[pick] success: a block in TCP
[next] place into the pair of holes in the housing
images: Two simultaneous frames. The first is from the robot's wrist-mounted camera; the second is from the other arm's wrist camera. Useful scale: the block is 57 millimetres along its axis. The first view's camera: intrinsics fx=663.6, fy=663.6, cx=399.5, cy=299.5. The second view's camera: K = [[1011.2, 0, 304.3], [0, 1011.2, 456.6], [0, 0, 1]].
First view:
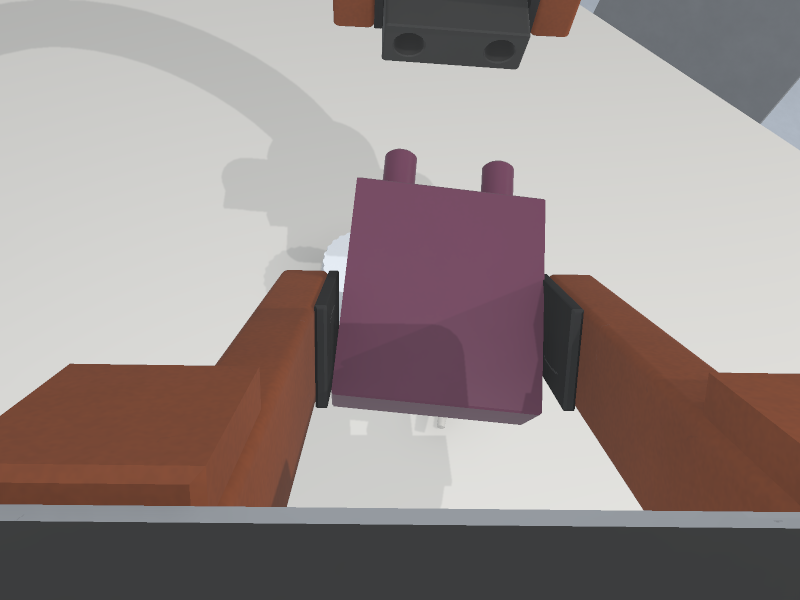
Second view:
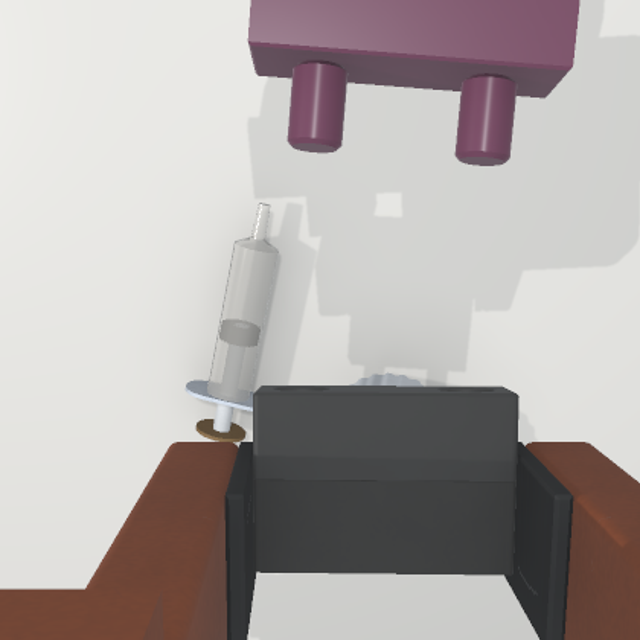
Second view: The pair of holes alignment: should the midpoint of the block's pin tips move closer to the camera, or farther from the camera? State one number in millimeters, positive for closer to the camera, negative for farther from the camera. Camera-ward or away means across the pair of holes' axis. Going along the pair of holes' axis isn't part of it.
1.8
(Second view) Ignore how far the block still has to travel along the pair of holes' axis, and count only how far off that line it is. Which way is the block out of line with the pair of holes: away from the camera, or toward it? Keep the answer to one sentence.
It is out of line away from the camera.
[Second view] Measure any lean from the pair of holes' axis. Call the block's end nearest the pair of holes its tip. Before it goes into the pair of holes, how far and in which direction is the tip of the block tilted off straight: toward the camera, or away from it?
2.8° toward the camera
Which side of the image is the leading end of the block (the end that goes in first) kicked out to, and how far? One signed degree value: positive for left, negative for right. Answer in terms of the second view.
4.3°
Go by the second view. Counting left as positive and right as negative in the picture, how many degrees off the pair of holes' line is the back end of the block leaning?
-4.3°
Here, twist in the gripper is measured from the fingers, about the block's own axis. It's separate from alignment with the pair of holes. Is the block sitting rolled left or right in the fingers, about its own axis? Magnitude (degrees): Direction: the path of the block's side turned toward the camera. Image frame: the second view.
3.5 deg left
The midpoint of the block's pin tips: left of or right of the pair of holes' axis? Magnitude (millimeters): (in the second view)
1.4 mm right
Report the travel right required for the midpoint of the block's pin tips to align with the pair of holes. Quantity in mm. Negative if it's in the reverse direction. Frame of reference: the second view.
-1.4
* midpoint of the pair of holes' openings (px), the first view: [454, 48]
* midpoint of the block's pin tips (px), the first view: [449, 161]
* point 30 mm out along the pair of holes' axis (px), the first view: [457, 154]
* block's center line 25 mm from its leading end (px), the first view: [442, 263]
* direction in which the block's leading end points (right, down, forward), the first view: [0.09, -0.94, 0.32]
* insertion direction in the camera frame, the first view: [0.01, -0.93, 0.36]
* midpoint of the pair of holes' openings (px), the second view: [383, 389]
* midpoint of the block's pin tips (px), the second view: [398, 154]
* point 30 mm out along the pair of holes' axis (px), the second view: [386, 159]
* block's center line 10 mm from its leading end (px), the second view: [404, 76]
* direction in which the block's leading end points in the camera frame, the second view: [-0.08, 0.99, 0.10]
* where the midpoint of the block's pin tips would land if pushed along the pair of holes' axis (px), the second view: [394, 388]
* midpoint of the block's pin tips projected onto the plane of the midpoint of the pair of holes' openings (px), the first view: [447, 53]
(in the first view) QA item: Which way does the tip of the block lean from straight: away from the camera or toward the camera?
The tip leans 1.8° toward the camera.
